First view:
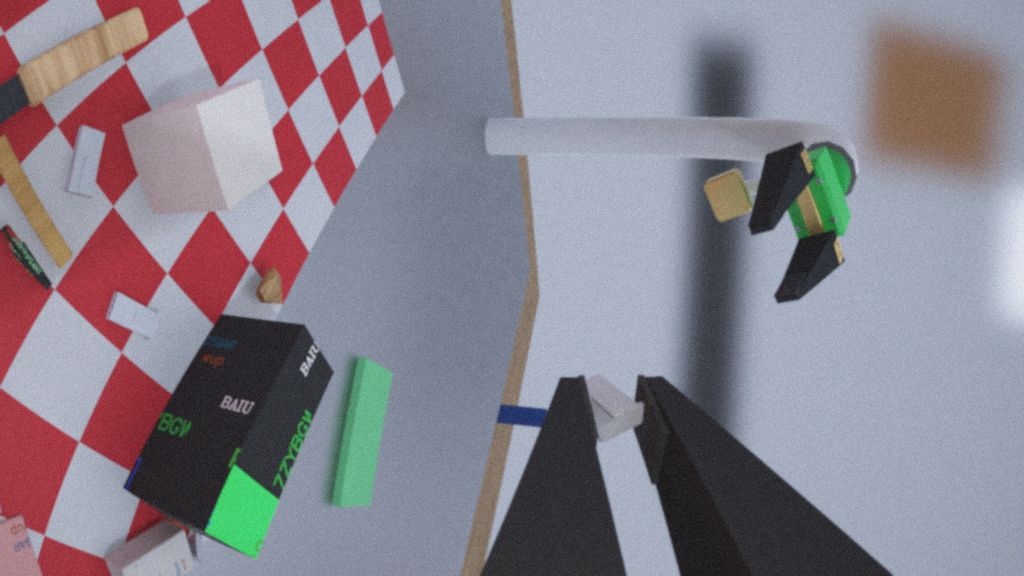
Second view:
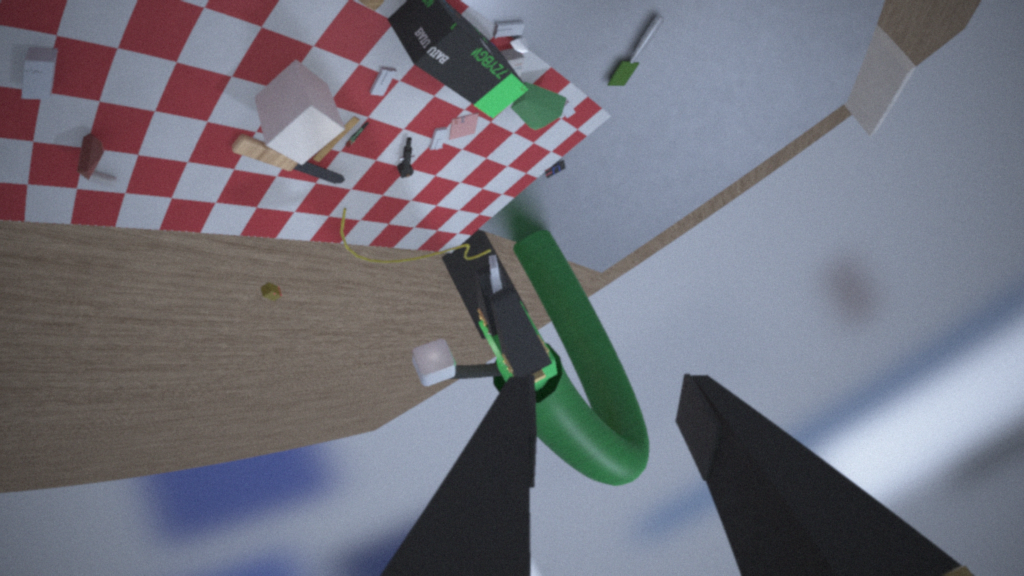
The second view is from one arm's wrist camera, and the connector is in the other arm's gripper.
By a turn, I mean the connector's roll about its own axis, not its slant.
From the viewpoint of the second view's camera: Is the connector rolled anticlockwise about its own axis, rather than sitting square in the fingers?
no
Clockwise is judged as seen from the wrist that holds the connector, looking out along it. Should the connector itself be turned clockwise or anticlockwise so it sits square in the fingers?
clockwise
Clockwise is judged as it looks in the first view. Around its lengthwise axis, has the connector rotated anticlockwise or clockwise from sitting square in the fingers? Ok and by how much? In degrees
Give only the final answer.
21° anticlockwise
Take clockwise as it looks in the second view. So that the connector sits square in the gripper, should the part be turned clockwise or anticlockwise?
anticlockwise
